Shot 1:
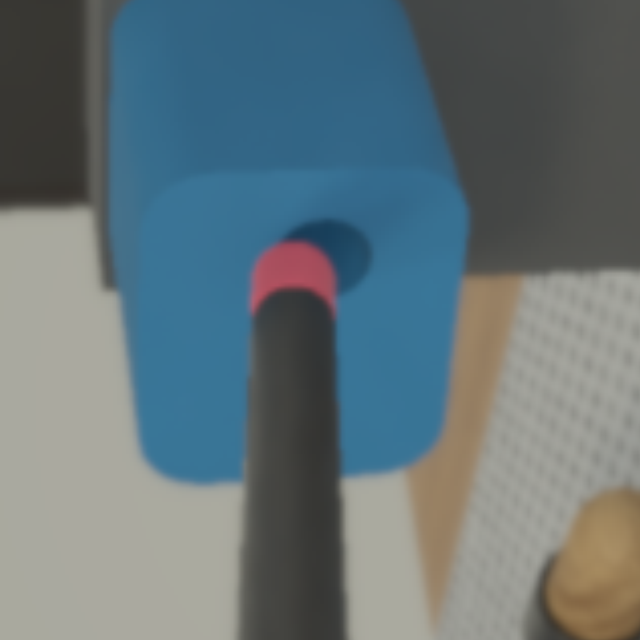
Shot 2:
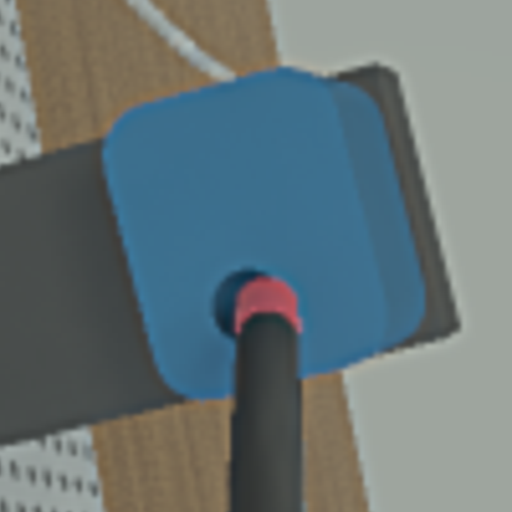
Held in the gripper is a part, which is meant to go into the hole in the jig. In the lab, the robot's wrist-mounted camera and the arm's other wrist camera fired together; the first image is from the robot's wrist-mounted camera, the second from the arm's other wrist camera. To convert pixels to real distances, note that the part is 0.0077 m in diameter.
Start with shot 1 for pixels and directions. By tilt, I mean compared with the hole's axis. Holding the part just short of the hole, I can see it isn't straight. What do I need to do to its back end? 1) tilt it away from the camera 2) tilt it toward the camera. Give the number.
1
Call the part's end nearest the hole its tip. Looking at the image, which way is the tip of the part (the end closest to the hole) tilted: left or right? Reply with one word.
right
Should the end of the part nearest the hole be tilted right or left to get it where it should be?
left
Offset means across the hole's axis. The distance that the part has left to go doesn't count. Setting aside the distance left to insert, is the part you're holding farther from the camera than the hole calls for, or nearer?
Nearer
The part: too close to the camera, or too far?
Too close
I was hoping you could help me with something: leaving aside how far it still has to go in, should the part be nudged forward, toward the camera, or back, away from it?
back
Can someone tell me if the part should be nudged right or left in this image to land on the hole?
It should be nudged right.
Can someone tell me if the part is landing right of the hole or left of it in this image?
It's landing left of it.
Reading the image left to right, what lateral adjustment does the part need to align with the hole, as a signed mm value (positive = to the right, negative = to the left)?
+3.0 mm
